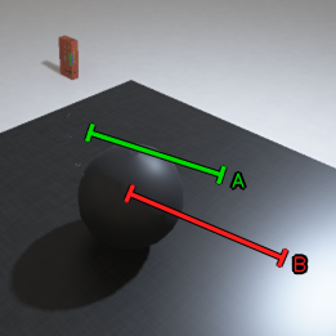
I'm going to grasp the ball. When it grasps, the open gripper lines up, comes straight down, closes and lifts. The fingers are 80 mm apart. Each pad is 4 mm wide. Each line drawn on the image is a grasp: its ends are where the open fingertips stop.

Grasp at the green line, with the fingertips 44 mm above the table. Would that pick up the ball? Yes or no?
No
